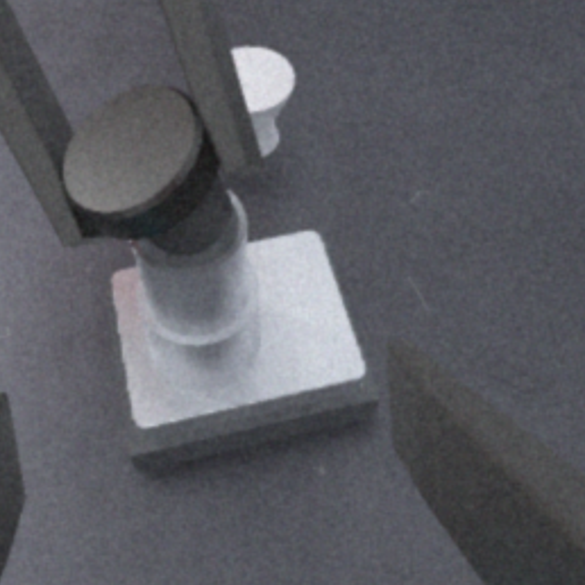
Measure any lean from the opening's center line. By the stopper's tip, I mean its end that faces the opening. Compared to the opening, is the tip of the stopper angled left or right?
Right.

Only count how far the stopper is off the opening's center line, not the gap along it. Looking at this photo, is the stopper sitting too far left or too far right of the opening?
It's sitting too far right.
